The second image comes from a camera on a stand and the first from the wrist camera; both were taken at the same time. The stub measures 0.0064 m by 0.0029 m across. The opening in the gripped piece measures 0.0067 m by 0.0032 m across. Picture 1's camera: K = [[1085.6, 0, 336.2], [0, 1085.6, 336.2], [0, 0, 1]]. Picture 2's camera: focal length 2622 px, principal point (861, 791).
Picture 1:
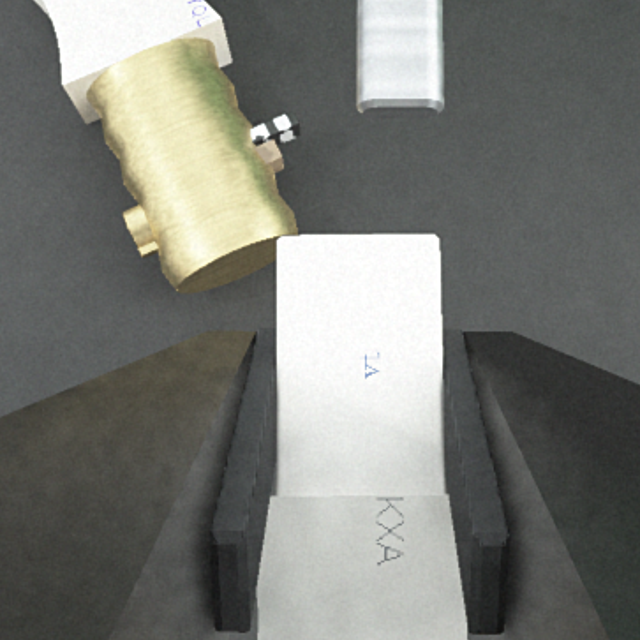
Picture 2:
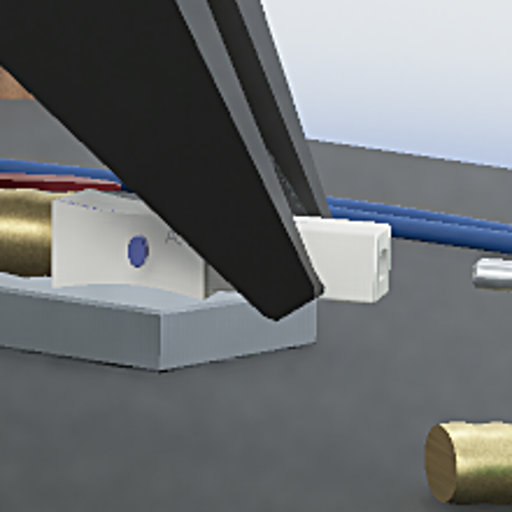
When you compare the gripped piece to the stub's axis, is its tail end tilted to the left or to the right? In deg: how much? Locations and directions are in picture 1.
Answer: Right, 1 degree

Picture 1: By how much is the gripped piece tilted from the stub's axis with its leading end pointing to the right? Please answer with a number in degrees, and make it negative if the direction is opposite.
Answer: -1

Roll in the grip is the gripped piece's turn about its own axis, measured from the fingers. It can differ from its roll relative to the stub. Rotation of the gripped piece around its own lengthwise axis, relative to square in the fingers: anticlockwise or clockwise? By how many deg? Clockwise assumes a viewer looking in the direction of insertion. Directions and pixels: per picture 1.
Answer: 0 degrees

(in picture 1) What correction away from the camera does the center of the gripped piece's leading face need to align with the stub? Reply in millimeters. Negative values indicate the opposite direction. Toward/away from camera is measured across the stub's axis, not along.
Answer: 0

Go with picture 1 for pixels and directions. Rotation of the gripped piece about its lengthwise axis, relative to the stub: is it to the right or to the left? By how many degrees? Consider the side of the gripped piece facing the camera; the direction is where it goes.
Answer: 0 degrees
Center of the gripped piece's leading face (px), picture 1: (358, 250)
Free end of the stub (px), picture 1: (400, 112)
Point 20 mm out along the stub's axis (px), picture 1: (402, 380)
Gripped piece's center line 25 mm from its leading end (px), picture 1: (361, 609)
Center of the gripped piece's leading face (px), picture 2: (383, 263)
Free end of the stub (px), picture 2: (475, 273)
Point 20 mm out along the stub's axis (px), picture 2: (290, 256)
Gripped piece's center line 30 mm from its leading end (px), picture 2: (105, 239)
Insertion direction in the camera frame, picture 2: [1.00, 0.08, 0.05]
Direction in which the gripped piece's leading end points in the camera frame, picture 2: [1.00, 0.07, 0.06]
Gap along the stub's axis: 10 mm
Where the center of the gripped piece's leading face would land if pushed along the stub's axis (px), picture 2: (478, 272)
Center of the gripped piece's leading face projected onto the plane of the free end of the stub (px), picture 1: (358, 114)

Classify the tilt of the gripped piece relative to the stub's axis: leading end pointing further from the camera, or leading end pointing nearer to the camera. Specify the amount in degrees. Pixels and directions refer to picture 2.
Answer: Further, 1 degree

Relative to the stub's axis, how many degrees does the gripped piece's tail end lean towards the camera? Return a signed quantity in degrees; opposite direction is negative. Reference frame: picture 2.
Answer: 1
